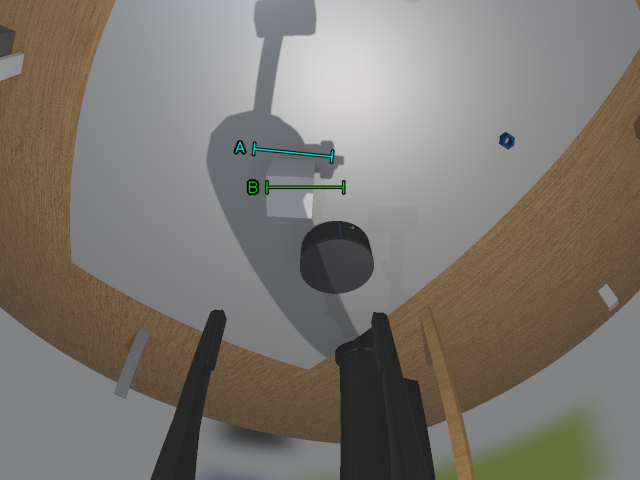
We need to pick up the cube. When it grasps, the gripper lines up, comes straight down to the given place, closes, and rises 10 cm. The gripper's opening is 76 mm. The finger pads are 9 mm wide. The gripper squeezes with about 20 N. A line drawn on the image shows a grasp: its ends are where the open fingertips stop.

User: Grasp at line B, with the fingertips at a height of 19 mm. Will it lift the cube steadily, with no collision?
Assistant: Yes.
